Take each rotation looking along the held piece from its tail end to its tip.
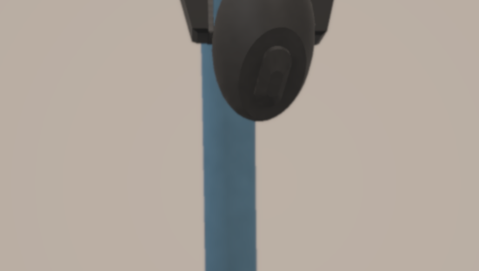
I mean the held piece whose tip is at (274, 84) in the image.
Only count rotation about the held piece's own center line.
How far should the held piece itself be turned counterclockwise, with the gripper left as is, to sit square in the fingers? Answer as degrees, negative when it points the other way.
-10
